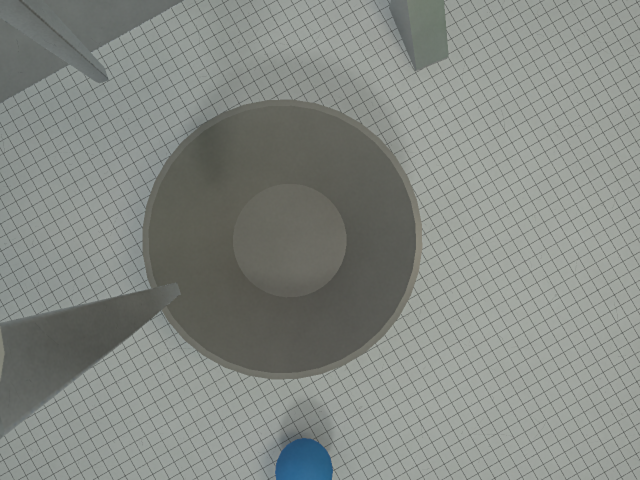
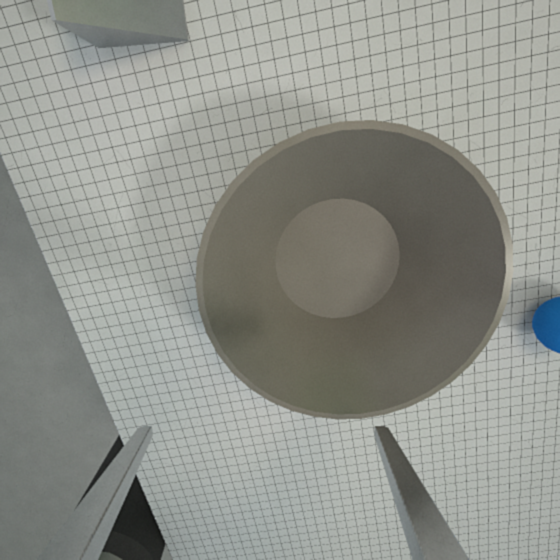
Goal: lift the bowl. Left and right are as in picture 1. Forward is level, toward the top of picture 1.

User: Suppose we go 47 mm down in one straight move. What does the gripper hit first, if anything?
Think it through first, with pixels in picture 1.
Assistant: Path of the gripper's tip: (137, 182) to (176, 196)
Height above the table: 96 mm to 48 mm
Nothing is in the way.
Answer: Nothing
